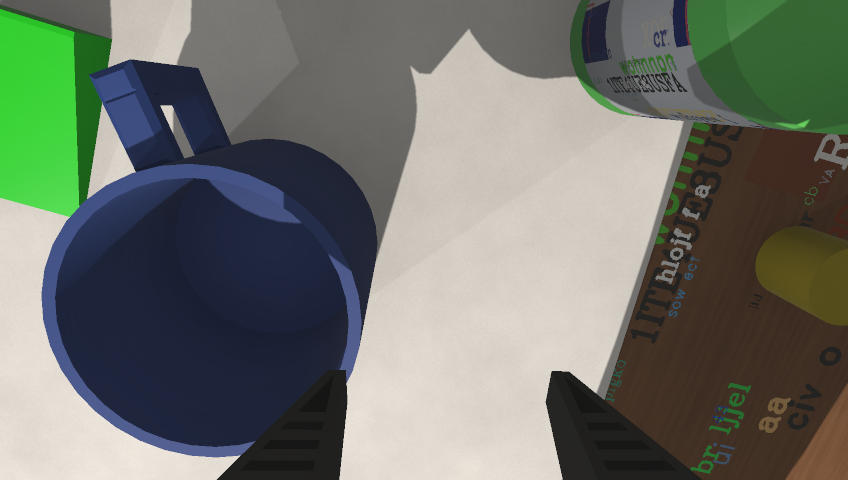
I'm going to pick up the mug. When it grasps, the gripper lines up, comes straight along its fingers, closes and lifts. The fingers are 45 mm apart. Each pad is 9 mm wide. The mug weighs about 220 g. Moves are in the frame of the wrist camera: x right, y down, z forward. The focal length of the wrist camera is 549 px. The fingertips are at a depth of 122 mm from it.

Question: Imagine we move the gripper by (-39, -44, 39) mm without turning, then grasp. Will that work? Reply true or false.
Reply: true

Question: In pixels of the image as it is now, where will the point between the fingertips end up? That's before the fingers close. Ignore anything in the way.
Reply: (308, 200)

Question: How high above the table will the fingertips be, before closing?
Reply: 61 mm

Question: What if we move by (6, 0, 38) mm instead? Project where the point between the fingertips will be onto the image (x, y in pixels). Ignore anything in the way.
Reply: (461, 351)

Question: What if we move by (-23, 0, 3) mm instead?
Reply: (345, 382)

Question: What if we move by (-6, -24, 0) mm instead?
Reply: (423, 278)

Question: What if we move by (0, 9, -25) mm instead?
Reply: (454, 476)
